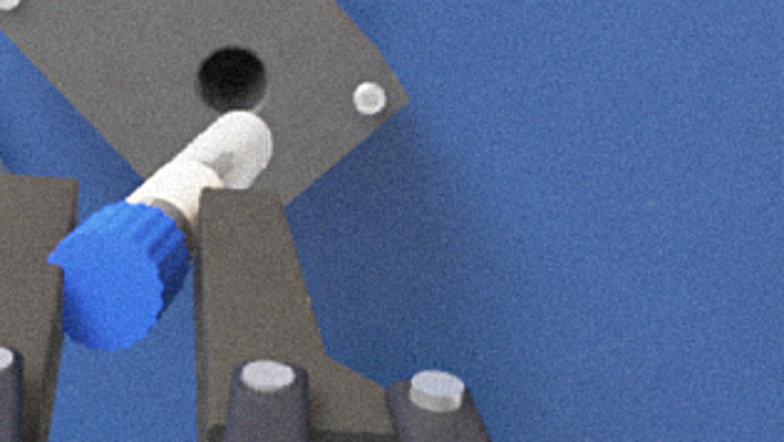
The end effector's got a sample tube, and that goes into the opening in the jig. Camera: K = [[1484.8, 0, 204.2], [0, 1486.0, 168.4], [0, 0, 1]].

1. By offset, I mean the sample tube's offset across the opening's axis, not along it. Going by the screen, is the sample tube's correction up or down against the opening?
The correction is up on the screen.

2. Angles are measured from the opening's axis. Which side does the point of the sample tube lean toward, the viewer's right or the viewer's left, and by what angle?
The viewer's right, 12°

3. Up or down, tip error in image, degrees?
Down 5°

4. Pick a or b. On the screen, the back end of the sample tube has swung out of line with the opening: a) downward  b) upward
b

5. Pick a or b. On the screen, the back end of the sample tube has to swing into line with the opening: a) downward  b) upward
a
